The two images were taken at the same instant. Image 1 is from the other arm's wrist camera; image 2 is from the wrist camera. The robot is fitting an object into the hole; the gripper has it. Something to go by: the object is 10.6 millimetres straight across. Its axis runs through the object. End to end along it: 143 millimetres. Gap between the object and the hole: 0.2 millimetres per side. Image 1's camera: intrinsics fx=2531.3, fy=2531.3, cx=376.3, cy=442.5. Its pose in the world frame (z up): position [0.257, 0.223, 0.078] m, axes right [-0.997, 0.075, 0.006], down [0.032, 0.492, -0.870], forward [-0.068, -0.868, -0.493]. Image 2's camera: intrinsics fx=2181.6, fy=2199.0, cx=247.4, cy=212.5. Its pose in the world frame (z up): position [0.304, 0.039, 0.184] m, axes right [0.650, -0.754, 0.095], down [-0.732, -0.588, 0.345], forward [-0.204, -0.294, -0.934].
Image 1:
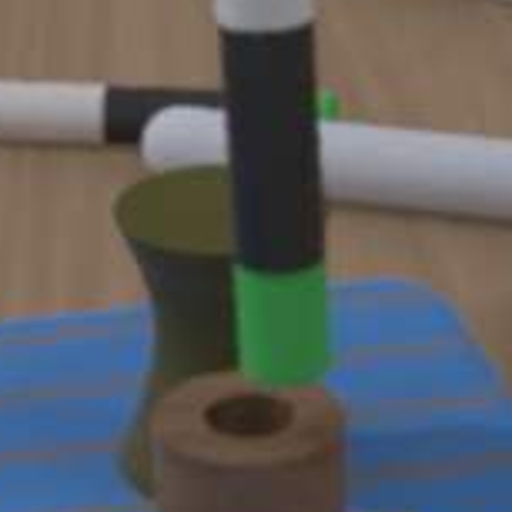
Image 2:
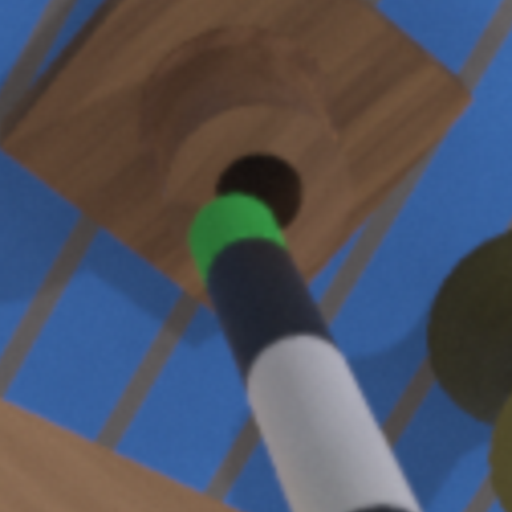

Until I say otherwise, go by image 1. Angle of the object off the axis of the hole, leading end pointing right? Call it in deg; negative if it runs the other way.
3
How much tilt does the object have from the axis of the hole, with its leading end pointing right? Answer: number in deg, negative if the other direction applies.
3
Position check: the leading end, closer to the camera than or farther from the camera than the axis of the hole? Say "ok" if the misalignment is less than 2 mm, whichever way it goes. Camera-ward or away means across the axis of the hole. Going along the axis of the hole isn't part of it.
ok
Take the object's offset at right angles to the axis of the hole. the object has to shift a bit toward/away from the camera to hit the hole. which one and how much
away, 1 mm
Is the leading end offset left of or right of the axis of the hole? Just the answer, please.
Right
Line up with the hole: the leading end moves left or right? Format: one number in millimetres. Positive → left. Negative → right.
4
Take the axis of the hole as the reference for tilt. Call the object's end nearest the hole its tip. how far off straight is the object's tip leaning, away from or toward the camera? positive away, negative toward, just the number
-3°
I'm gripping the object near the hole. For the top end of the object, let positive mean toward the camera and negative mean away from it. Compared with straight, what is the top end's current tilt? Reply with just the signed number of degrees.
-3
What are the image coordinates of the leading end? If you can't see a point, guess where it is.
[287, 371]
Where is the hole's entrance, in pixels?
[250, 415]
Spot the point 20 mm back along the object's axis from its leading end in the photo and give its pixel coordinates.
[277, 210]
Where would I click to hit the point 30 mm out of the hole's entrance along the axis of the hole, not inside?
[245, 181]
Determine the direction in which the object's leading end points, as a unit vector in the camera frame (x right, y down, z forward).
[0.04, 0.90, 0.44]
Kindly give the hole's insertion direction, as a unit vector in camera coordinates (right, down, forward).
[-0.01, 0.87, 0.49]
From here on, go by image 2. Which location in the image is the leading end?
[231, 233]
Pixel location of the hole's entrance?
[259, 195]
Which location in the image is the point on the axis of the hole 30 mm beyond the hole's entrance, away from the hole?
[286, 288]
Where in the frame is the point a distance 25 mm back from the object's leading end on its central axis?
[268, 316]
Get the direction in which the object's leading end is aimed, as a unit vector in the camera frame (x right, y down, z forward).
[-0.17, -0.35, 0.92]
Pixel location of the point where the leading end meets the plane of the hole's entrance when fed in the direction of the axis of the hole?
[227, 215]
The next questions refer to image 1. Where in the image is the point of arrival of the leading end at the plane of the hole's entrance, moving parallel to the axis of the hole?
[288, 419]
